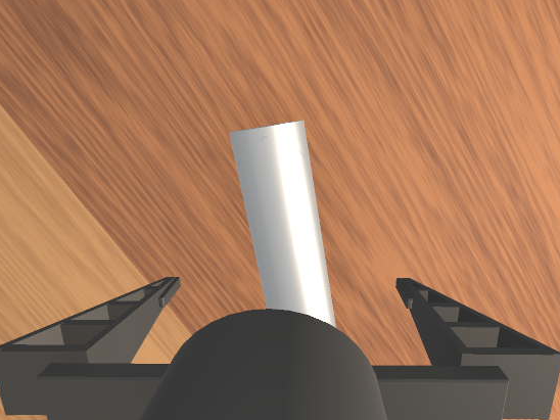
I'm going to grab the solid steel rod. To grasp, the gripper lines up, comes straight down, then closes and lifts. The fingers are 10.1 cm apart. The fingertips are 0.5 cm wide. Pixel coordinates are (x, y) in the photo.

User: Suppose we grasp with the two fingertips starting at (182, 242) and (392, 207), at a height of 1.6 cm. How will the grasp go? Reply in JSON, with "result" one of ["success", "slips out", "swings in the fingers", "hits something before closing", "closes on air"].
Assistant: {"result": "success"}
